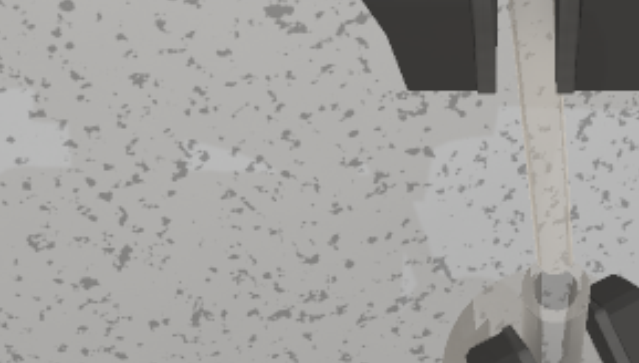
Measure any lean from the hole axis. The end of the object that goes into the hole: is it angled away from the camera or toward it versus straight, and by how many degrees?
Toward the camera, 7°

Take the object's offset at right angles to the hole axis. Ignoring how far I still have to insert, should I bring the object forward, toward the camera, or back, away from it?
I should bring it forward.

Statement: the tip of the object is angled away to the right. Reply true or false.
true

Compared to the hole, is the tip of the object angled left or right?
Right.
